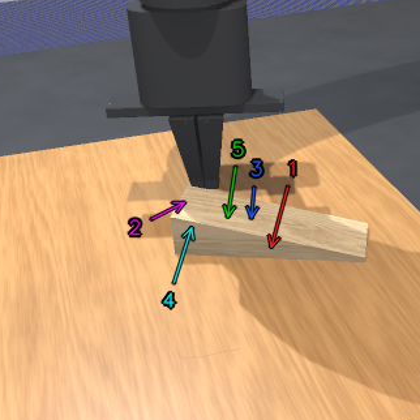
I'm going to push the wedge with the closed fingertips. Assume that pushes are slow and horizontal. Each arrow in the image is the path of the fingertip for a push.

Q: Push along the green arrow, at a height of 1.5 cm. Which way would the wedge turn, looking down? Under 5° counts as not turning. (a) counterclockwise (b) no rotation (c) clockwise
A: a
